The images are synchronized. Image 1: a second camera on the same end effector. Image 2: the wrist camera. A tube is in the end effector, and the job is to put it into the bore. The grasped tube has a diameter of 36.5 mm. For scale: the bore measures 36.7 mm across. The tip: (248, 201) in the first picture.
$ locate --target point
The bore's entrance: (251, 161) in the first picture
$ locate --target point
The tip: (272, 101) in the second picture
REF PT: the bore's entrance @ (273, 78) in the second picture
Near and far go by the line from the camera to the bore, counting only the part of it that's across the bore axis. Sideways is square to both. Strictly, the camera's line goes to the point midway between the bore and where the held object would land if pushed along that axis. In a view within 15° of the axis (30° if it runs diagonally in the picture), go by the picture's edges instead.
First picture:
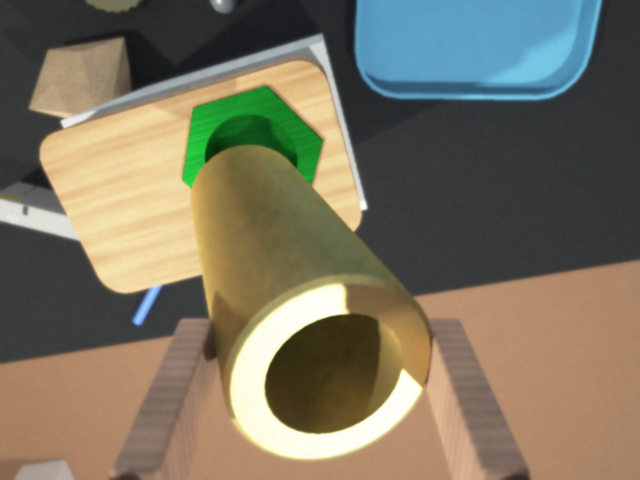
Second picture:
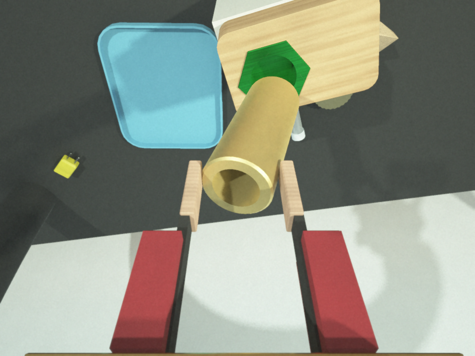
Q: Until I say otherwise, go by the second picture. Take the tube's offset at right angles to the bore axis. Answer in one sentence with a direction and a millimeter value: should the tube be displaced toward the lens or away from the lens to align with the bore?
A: It should be displaced 2.9 mm away from the lens.

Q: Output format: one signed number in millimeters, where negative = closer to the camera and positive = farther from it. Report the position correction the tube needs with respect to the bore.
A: 2.9

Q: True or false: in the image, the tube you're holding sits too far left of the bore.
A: True

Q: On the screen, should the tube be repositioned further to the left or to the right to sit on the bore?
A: It should be repositioned further to the right.

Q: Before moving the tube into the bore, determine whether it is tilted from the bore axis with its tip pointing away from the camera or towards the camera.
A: Away

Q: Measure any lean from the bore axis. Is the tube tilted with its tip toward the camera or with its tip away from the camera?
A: It's tilted 4° with its tip away from the camera.

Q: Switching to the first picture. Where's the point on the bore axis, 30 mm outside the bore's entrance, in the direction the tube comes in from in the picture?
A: (240, 183)

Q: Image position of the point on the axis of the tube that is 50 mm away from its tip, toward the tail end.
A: (282, 268)

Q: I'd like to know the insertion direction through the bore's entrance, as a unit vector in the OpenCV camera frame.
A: [0.00, -0.39, 0.92]

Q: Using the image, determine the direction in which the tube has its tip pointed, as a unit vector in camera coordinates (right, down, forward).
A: [-0.28, -0.38, 0.88]

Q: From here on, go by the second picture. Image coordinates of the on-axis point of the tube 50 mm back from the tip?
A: (255, 141)

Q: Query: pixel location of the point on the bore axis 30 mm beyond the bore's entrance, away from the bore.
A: (277, 95)

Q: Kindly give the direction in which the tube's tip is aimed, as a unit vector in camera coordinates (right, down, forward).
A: [0.28, -0.64, 0.72]

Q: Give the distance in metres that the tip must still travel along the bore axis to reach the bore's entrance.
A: 0.0429 m

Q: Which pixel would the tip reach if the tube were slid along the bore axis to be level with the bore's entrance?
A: (268, 76)

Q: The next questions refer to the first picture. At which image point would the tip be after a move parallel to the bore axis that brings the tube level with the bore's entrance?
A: (262, 166)
